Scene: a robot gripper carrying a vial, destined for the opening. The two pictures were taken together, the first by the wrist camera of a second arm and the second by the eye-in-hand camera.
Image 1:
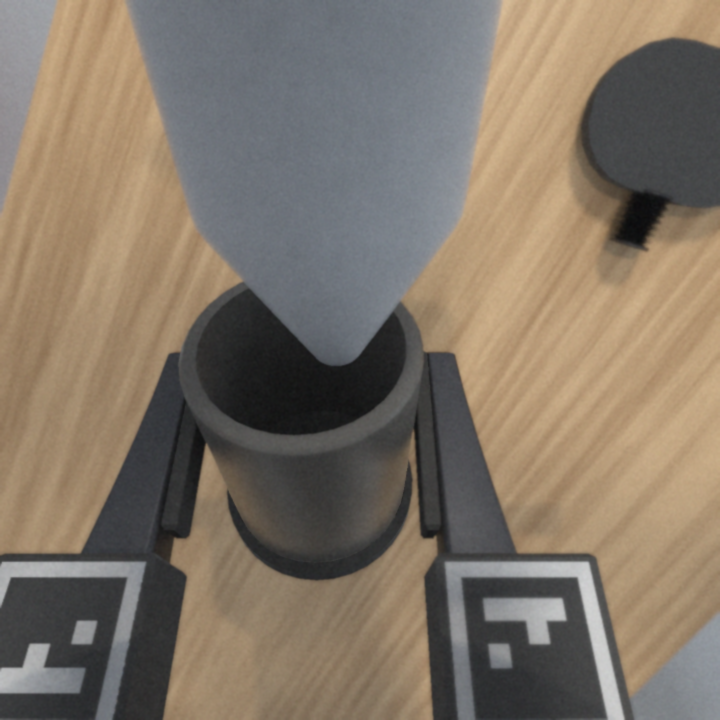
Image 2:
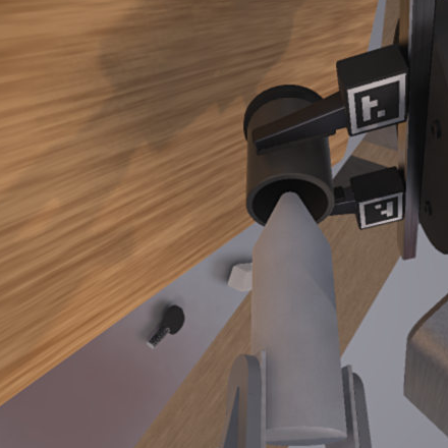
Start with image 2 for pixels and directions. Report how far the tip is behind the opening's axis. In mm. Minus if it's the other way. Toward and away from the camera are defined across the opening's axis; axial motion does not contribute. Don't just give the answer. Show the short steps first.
Image 2: tip at x=289, y=198, opening at x=289, y=205
Image 1: tip at x=336, y=346, opening at x=302, y=344
Let g be the gap along the axis, d the offset away from image 2's camera, and s the offset to the right in image 2
s ≈ 0.0 mm
In image 2 it looks -2.2 mm out along the axis: 0.77 g + 0.64 d = -2.2
In image 1 it looks 3.9 mm across the axis (right is positive): -0.94 d - 0.34 s = 3.9
Solving: g = 0.6 mm, d = -4.1 mm
Answer: -4.1
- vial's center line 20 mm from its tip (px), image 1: x=328, y=193
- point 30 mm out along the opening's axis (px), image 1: x=265, y=70
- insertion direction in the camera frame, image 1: [0.00, 0.63, 0.78]
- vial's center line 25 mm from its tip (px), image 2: x=292, y=266
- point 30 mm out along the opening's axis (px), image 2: x=292, y=286
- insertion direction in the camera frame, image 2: [0.00, -0.88, 0.48]
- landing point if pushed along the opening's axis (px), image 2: x=289, y=196
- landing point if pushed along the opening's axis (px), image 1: x=337, y=349
